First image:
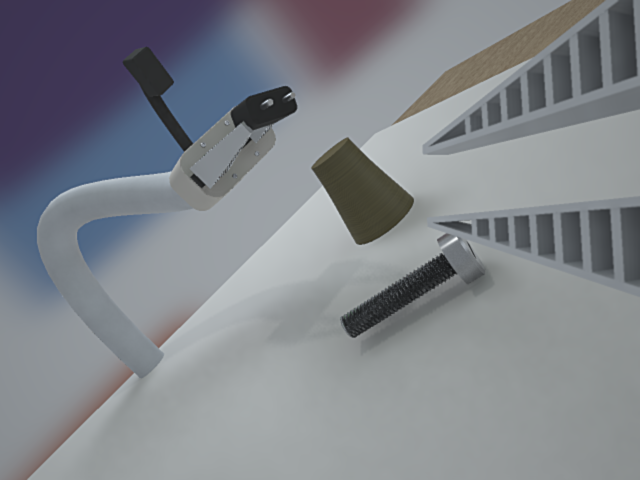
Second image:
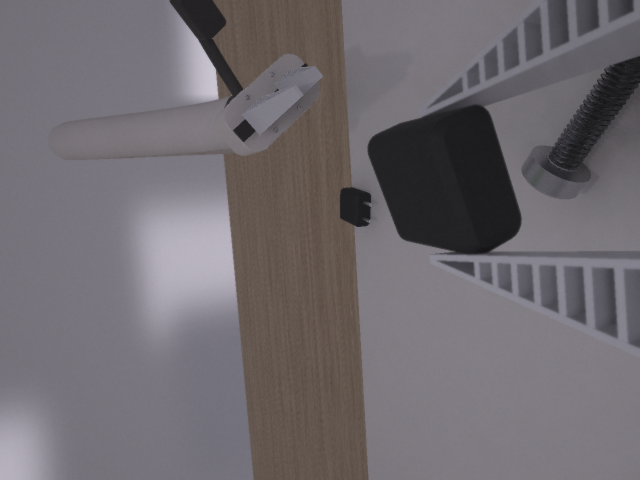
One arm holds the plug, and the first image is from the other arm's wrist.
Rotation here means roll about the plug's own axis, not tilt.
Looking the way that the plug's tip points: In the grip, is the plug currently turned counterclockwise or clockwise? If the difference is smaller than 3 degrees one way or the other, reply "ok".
Counterclockwise
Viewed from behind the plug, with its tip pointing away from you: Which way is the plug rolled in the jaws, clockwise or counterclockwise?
Counterclockwise
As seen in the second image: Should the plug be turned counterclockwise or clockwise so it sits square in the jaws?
Clockwise
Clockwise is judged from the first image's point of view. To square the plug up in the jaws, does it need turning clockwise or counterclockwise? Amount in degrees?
Counterclockwise, 22 degrees
